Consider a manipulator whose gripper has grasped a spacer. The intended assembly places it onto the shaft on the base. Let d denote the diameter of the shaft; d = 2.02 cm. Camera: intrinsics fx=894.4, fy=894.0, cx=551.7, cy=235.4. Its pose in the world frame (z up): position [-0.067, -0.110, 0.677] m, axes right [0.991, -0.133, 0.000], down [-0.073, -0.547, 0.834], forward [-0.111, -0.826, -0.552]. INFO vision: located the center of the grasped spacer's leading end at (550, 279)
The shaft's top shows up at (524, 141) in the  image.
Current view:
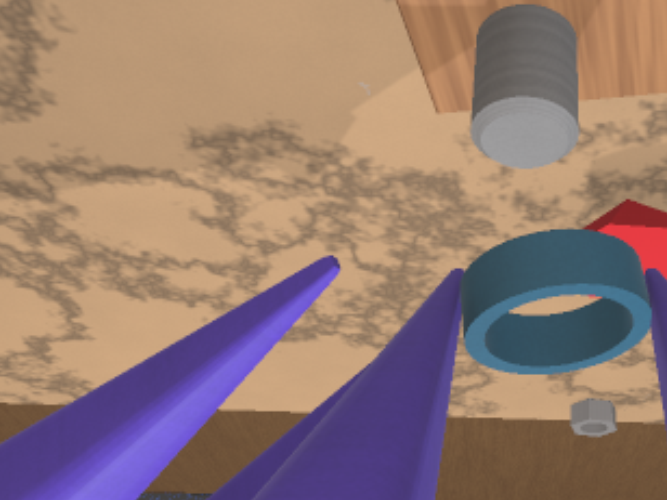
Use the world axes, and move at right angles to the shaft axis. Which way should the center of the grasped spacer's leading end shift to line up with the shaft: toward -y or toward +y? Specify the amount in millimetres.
2.5 mm +y

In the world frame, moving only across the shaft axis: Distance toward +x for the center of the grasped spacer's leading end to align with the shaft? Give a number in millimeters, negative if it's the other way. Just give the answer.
-4.6

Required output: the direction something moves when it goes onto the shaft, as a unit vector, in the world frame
[0.00, 0.00, -1.00]

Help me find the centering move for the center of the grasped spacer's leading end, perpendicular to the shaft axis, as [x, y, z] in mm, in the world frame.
[-4.6, 2.5, 0.0]

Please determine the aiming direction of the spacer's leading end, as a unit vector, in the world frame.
[-0.13, 0.02, -0.99]

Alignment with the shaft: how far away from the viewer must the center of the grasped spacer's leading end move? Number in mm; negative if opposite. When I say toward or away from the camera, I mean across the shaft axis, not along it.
-1.8

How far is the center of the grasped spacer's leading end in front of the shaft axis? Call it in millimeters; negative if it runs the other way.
-1.8

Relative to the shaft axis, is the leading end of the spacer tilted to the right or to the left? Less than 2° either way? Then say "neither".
Left

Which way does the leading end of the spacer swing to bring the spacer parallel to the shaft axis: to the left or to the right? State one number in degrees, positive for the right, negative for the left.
+8

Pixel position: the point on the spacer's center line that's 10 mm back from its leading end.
(559, 332)

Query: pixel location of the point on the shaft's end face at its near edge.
(524, 112)

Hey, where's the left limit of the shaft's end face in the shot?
(480, 141)

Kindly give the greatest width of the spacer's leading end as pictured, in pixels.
183

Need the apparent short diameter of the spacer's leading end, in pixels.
93

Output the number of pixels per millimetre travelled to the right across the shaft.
5.4

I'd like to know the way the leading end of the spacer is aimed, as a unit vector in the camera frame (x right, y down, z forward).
[-0.13, -0.83, 0.55]

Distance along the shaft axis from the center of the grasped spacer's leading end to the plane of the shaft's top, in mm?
28.4 mm

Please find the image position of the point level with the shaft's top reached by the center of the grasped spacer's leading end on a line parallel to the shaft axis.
(551, 148)
